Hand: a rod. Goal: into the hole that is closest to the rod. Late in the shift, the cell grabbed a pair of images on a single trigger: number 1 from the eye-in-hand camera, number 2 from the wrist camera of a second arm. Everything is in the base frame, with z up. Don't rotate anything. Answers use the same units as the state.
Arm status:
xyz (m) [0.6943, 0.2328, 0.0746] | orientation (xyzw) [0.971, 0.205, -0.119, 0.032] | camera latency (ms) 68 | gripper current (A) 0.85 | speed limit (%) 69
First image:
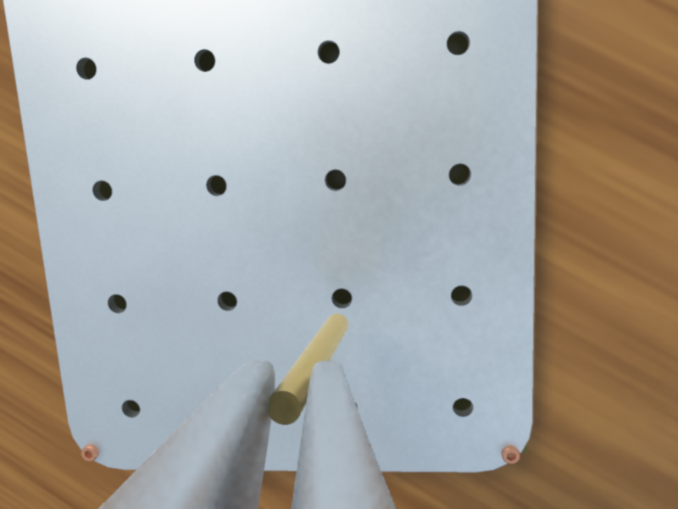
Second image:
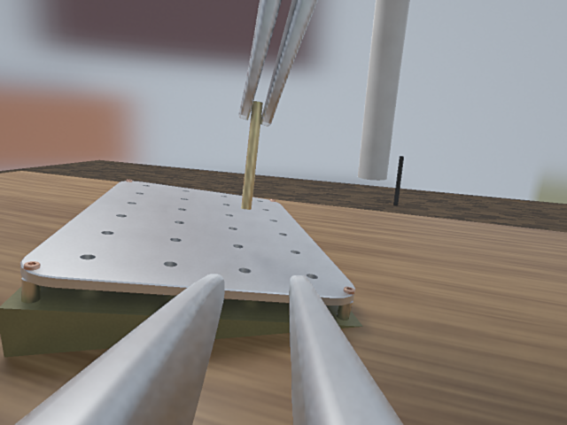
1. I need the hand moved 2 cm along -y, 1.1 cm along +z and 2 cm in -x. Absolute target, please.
[0.6743, 0.2128, 0.0856]

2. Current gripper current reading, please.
0.85 A
